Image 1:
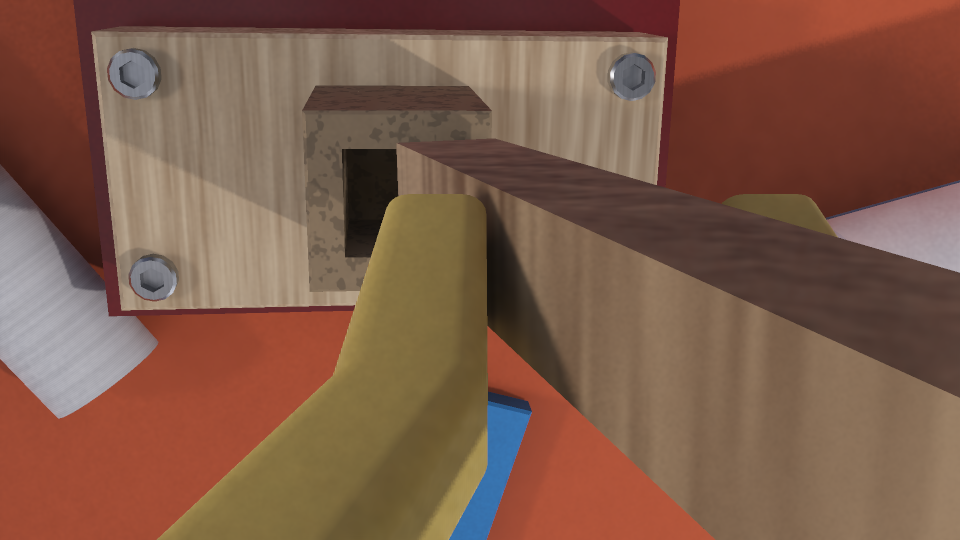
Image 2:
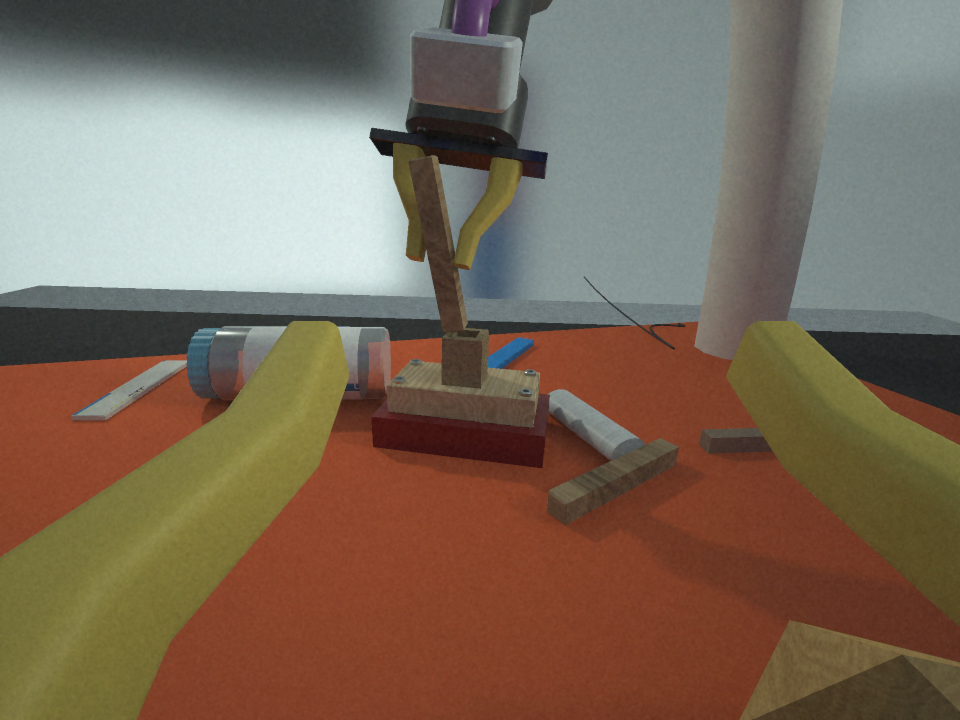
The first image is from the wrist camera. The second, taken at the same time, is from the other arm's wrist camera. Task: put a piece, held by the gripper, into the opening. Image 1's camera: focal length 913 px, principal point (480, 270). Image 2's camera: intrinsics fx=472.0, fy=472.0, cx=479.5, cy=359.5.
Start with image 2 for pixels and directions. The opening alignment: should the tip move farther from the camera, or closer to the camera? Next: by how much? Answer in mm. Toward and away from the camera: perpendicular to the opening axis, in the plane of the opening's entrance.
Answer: farther, 1.0 mm
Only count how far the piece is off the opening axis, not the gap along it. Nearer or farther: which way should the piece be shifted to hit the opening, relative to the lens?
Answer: Farther
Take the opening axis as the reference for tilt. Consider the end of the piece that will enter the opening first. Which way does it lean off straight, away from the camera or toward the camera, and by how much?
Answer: Away from the camera, 2°
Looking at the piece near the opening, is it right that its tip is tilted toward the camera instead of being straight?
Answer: No
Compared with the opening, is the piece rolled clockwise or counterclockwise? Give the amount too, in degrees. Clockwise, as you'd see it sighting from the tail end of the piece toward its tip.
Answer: counterclockwise, 1°
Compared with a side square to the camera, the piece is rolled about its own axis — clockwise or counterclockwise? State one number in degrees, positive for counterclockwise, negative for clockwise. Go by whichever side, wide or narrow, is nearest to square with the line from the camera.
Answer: -15
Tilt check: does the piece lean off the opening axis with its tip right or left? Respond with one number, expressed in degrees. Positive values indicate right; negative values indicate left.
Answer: 11
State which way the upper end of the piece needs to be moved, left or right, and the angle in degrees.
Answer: Right, 11 degrees
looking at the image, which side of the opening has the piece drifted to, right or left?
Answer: left
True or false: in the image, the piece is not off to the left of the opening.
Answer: False
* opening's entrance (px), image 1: (399, 203)
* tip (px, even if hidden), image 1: (445, 190)
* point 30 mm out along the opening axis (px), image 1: (409, 283)
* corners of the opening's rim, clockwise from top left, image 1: (341, 149), (454, 148), (453, 255), (345, 257)
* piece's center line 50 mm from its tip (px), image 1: (644, 299)
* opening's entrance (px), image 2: (466, 333)
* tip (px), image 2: (455, 328)
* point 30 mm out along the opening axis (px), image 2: (467, 278)
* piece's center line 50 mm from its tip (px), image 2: (437, 235)
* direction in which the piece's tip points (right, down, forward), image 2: [0.16, 0.91, 0.37]
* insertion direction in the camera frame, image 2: [-0.03, 0.94, 0.34]
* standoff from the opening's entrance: 2.8 mm
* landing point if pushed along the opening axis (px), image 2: (455, 333)
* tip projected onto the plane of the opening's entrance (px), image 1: (444, 185)
